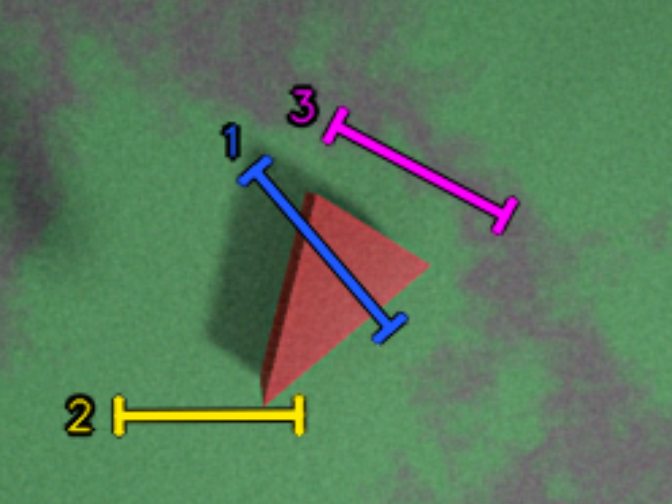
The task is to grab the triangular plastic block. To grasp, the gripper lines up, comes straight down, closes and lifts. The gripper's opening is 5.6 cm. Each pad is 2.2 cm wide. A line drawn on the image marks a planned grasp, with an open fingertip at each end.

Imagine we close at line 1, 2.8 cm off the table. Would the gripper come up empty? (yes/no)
no
